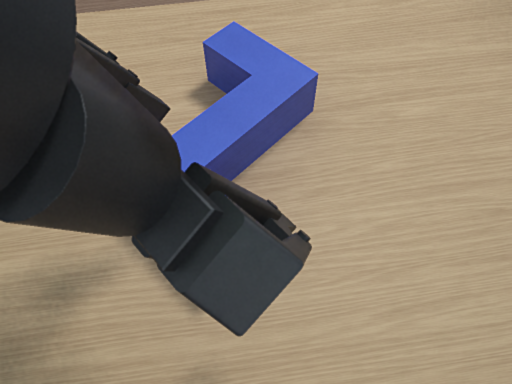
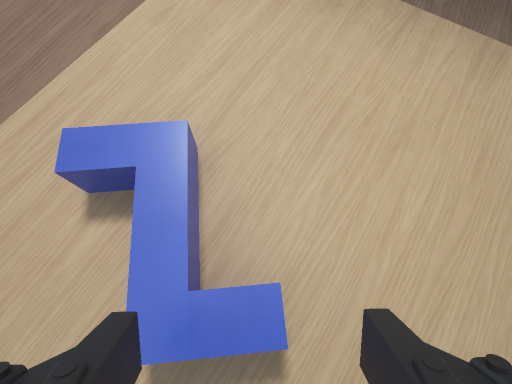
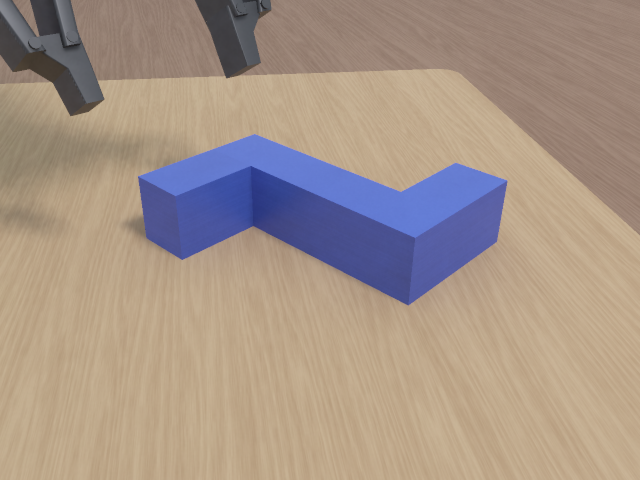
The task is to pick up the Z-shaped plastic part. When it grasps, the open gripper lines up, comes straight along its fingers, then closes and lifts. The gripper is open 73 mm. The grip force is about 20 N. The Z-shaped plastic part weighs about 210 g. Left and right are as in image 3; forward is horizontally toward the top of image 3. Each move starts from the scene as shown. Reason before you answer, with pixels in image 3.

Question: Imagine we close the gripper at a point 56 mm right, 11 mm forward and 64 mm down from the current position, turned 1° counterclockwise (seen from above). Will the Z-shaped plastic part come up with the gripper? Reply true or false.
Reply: Open fingertips: (239, 226) and (344, 182)
Their height above the table: 13 mm
Way in: a finger hits the Z-shaped plastic part at (193, 174).
Answer: false

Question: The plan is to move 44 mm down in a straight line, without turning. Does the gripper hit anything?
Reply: Path of the gripper's tip: (171, 88) to (180, 175)
Height above the table: 77 mm to 34 mm
After 38 mm, a finger hits the Z-shaped plastic part at (241, 144).
Answer: Yes.

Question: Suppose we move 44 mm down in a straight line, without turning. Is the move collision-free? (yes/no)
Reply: Path of the gripper's tip: (171, 88) to (180, 176)
Height above the table: 77 mm to 33 mm
After 38 mm, a finger hits the Z-shaped plastic part at (241, 145).
Answer: no

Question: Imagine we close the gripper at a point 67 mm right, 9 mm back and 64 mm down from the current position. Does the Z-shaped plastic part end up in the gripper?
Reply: Open fingertips: (257, 248) and (367, 200)
Their height above the table: 13 mm
Way in: clear.
The fingers overlap it by 31 mm from their tips.
Width at the pads: 31 mm
Once gripped, the pads press on it head-on.
Weight: about 210 g
Center of mass: (322, 210)
The pads can hold that.
Answer: Yes.

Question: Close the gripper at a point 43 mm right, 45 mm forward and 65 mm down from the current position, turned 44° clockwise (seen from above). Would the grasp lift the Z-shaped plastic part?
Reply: Open fingertips: (210, 174) and (340, 177)
Their height above the table: 13 mm
Way in: clear.
The fingers overlap it by 22 mm from their tips.
They meet a corner or a slope.
That's too steep for friction to hold.
Answer: No.

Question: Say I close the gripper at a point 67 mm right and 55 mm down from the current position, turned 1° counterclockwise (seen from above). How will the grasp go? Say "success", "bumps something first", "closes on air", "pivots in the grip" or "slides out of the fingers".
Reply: Open fingertips: (261, 222) and (368, 176)
Their height above the table: 22 mm
Way in: clear.
The fingers overlap it by 21 mm from their tips.
Width at the pads: 30 mm
Once gripped, the pads press on it head-on.
Weight: about 210 g
Center of mass: (322, 210)
The pads can hold that.
Answer: success

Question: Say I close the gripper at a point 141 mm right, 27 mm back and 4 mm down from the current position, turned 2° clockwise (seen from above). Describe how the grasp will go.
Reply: Open fingertips: (434, 142) and (541, 103)
Their height above the table: 73 mm
Way in: clear.
Between the pads: nothing. They close 67 mm to the side of it.
Answer: The fingers miss it, and close on air.

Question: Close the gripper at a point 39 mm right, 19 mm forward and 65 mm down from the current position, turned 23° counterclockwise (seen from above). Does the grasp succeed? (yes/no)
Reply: Open fingertips: (228, 228) and (294, 171)
Their height above the table: 12 mm
Way in: a finger hits the Z-shaped plastic part at (172, 184).
Answer: no
